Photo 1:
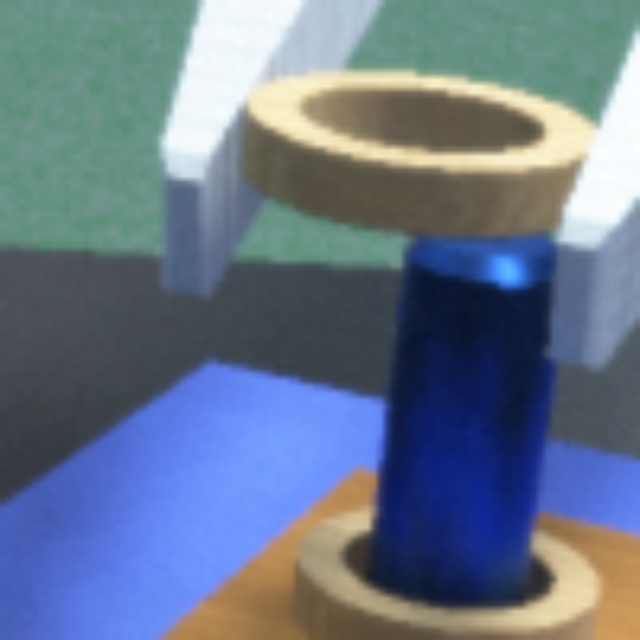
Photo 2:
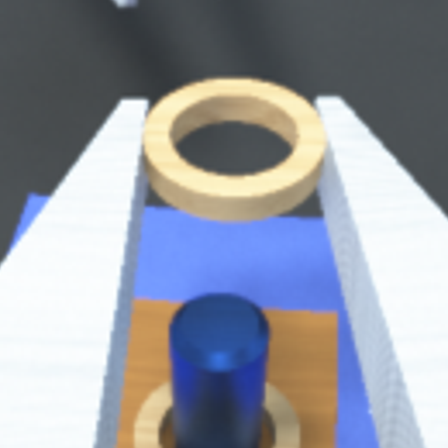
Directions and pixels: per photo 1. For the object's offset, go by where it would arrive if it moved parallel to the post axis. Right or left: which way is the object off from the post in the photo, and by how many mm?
Left, 6.7 mm
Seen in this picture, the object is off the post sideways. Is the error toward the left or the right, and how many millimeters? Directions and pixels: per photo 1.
Toward the left, 6.7 mm
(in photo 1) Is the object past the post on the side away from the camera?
No
